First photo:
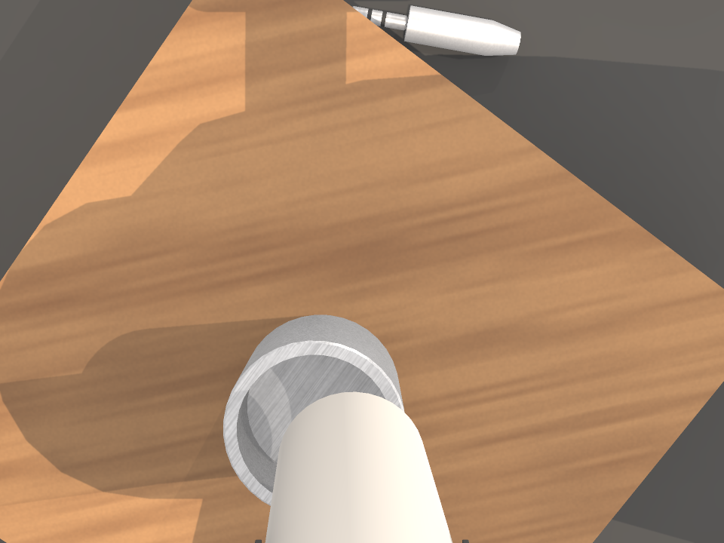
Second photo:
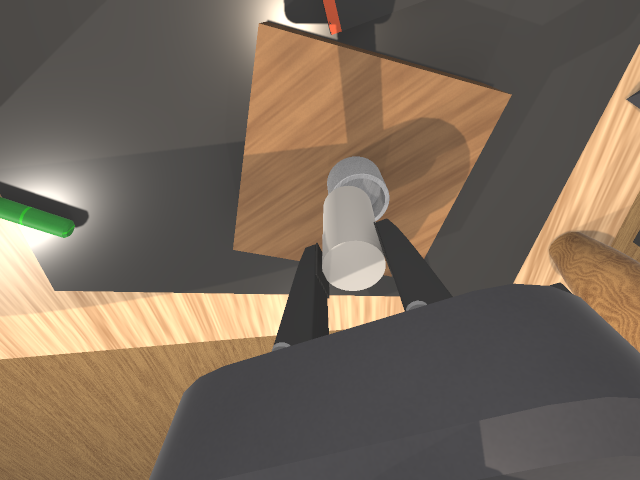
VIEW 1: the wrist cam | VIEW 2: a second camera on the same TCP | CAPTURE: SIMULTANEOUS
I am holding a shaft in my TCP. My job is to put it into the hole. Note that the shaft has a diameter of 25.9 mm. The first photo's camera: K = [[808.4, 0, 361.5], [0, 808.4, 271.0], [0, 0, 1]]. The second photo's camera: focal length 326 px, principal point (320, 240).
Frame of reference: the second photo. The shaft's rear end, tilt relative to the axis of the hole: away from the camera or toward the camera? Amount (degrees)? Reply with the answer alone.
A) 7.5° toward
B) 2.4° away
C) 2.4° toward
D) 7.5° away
C

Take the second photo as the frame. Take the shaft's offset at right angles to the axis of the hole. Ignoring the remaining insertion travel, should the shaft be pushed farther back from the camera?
Yes.

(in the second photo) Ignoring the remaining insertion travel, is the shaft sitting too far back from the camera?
No.

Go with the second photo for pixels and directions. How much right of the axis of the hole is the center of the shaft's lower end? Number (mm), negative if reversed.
-7.2

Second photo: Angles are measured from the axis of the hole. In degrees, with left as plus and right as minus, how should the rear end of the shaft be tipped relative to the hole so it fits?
-2.4°
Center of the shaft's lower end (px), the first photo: (351, 462)
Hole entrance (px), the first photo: (314, 430)
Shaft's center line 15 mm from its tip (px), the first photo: (354, 501)
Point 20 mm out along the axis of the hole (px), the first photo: (308, 472)
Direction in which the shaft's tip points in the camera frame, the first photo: [-0.04, -0.18, 0.98]
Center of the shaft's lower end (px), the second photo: (347, 207)
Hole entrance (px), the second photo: (359, 202)
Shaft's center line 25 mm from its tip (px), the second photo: (349, 232)
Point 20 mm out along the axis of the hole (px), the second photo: (364, 220)
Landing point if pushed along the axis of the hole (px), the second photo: (346, 201)
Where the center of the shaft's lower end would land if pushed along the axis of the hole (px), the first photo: (352, 448)
